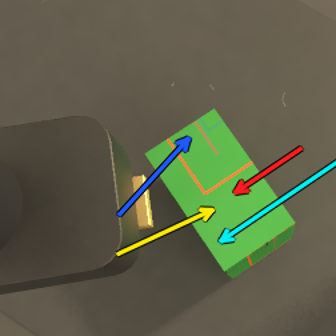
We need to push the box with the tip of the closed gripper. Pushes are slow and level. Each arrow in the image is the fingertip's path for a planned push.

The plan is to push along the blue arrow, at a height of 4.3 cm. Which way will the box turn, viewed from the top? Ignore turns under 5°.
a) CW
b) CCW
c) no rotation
a
